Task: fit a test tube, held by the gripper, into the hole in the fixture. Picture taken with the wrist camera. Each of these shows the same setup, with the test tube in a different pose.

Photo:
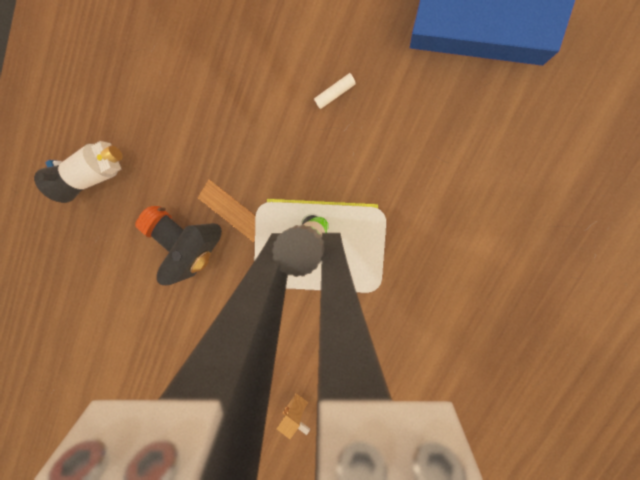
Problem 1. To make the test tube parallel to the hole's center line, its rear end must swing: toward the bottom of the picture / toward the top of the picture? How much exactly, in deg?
0°

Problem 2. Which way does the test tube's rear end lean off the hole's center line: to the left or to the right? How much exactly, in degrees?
3° left

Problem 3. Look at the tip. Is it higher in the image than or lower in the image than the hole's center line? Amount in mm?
0 mm
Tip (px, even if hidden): (319, 226)
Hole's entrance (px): (312, 225)

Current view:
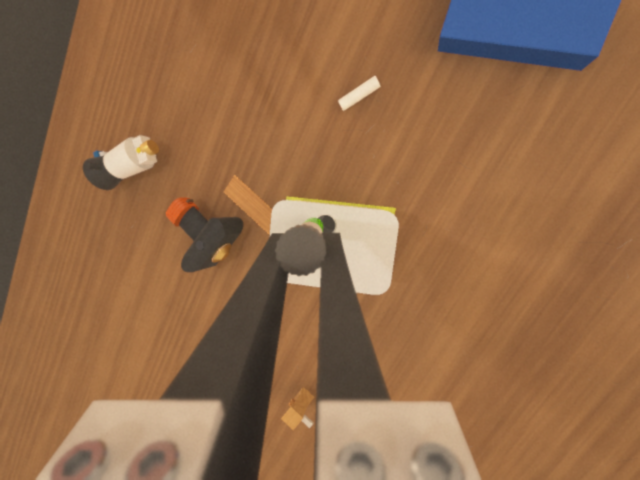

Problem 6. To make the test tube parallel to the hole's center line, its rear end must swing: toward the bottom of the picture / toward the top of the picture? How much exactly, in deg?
0°

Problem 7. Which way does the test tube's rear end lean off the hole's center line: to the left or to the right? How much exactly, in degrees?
6° right

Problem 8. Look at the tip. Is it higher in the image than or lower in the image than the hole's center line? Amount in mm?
1 mm lower
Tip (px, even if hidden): (313, 226)
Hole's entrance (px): (325, 225)

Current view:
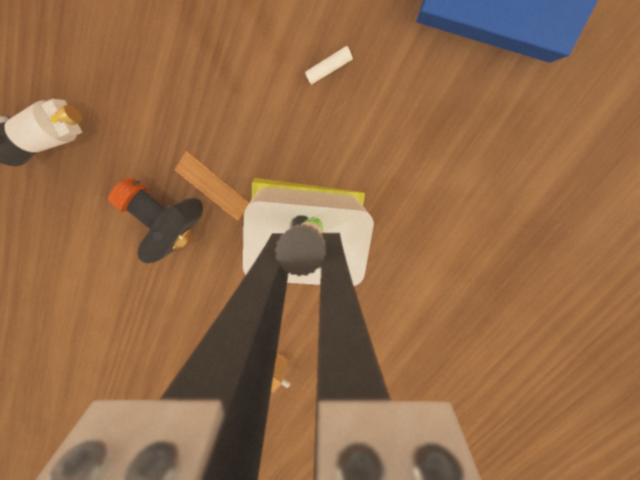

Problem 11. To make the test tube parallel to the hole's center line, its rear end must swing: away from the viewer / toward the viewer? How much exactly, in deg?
15° away

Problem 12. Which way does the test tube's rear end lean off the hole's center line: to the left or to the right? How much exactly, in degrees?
4° left
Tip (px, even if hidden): (313, 226)
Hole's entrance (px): (301, 225)

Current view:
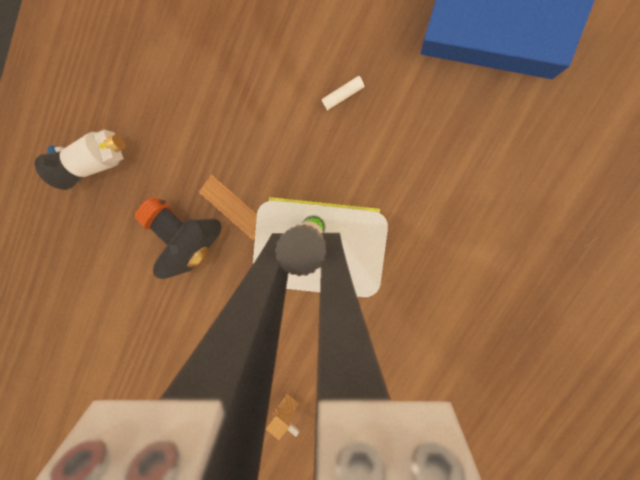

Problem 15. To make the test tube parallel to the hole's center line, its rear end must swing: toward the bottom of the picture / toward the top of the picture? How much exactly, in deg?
0°

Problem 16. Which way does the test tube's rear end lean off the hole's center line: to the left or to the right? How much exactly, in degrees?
0°

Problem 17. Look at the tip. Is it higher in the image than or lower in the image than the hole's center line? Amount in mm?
0 mm
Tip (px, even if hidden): (313, 226)
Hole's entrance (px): (313, 226)

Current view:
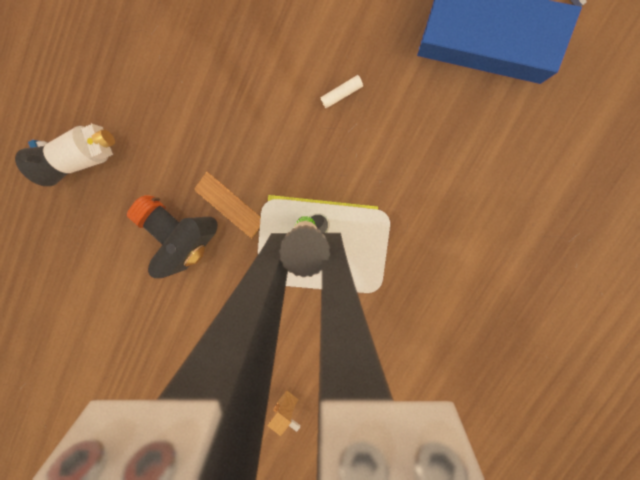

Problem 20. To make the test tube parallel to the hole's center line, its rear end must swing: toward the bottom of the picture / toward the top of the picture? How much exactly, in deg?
0°

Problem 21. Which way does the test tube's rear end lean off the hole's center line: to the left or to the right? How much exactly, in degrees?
0°

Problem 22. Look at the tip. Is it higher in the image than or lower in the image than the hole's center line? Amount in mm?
0 mm
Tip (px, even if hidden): (305, 225)
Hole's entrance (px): (317, 224)
